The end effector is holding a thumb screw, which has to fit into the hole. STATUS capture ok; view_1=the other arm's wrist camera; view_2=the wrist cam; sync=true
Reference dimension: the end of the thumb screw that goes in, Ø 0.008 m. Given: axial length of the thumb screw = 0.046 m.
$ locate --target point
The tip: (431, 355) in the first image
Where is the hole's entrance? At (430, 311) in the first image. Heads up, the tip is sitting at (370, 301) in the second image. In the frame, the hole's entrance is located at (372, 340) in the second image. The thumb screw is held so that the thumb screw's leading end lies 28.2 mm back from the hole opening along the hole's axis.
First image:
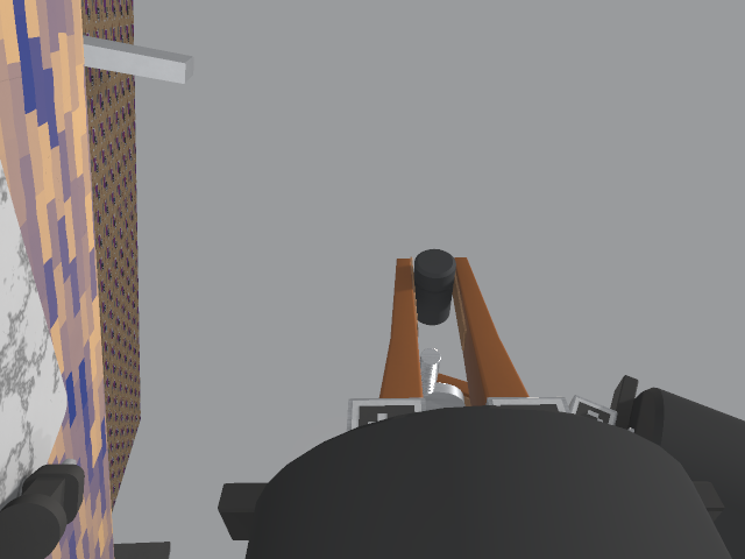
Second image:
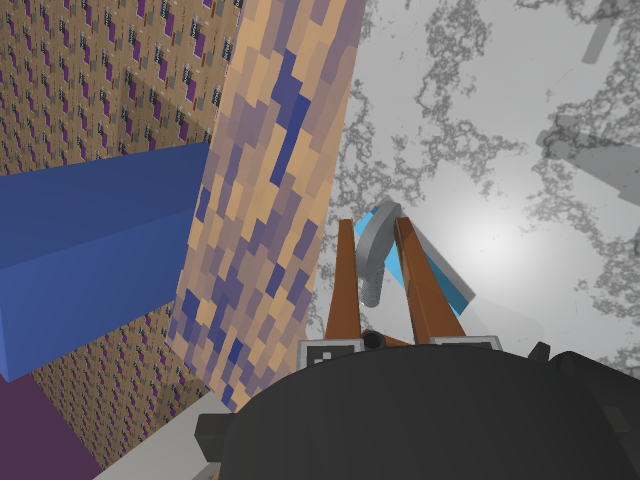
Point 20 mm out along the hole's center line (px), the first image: (427, 345)
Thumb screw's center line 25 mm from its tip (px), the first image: (424, 392)
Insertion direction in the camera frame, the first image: [-0.03, -0.69, -0.73]
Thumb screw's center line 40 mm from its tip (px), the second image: (380, 225)
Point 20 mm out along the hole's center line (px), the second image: (373, 312)
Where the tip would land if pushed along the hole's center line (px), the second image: (368, 342)
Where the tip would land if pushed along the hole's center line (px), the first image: (435, 308)
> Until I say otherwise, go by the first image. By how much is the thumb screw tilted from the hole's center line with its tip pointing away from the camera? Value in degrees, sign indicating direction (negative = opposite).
3
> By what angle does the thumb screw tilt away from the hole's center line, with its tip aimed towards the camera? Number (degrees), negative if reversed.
-3
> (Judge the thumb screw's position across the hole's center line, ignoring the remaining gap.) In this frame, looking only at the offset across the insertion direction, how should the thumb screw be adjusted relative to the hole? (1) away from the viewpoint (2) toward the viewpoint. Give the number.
2
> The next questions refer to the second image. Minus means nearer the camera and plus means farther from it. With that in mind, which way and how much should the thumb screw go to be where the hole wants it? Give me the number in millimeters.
+1.1 mm
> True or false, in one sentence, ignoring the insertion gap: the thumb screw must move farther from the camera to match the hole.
True, it must move farther from the camera.
